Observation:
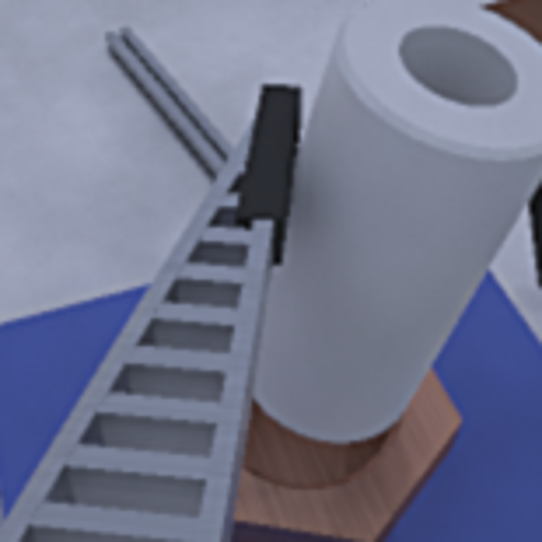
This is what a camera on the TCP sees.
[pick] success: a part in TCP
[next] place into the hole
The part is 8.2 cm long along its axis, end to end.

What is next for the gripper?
Tilt the part's upper end 10° left, pivoting on its tip. Shift the part 3.6 mm left and 1.6 mm closer to the camera. Then push it straight in.
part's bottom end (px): x=326, y=356
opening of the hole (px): x=305, y=395
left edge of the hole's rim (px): x=216, y=382
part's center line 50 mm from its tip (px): x=396, y=202
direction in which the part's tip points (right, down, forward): [-0.23, 0.71, 0.66]
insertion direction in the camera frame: [-0.06, 0.75, 0.66]
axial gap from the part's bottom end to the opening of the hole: 13.5 mm
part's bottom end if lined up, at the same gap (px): x=309, y=360
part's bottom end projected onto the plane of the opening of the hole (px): x=321, y=391
